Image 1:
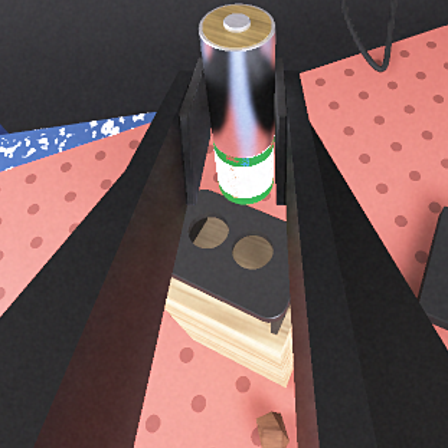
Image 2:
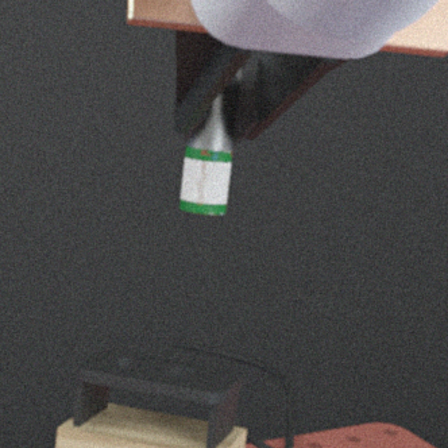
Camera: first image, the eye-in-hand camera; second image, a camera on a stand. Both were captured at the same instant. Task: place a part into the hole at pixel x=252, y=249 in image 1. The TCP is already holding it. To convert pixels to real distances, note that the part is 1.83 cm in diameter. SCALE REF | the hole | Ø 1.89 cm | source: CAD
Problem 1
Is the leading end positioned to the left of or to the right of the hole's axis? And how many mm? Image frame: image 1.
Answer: left, 1.2 mm
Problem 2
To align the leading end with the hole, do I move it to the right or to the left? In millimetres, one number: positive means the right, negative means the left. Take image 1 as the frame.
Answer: 1.2
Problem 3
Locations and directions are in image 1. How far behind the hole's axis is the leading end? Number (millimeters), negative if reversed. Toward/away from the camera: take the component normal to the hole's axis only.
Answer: -9.9
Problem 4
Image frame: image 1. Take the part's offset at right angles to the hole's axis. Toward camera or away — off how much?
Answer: 9.9 mm toward the camera.
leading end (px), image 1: (246, 181)
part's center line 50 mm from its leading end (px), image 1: (239, 71)
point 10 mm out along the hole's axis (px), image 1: (252, 238)
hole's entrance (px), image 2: (180, 372)
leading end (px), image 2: (202, 211)
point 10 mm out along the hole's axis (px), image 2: (183, 349)
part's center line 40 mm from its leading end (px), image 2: (213, 110)
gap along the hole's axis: 69.2 mm
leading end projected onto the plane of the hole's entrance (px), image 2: (183, 378)
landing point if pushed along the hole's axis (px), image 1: (250, 270)
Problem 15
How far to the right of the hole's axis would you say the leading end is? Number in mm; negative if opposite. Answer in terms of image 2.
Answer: 1.4
